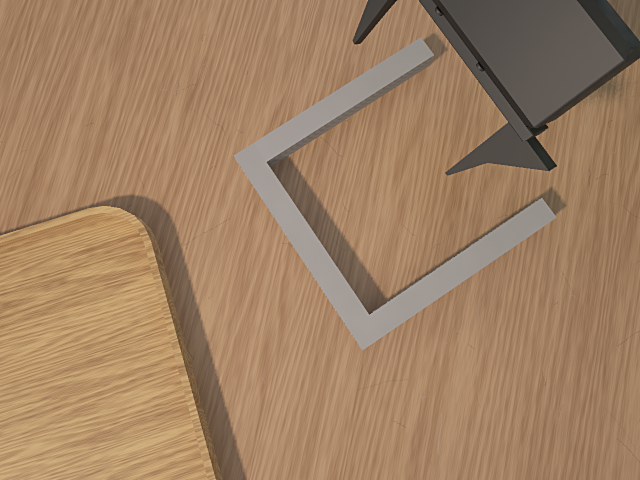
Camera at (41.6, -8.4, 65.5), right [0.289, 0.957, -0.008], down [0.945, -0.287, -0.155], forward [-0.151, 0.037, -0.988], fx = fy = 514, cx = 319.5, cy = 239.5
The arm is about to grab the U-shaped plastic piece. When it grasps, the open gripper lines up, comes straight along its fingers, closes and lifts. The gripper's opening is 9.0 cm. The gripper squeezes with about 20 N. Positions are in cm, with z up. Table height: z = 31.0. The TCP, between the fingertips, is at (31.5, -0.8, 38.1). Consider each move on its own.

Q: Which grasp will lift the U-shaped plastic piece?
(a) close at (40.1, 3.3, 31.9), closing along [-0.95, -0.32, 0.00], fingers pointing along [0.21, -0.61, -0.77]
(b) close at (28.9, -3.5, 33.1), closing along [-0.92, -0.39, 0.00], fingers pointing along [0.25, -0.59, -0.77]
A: (a)
